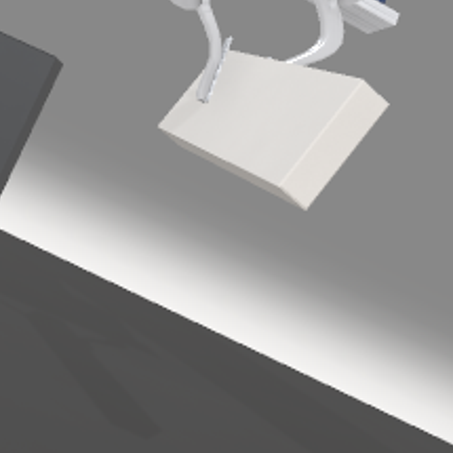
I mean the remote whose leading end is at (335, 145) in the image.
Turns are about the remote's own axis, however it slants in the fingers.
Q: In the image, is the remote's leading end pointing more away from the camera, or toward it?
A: toward
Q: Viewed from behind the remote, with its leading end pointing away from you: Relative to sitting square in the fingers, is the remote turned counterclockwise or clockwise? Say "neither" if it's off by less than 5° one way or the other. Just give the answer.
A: counterclockwise
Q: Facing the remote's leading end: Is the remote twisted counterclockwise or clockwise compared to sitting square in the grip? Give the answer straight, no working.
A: clockwise
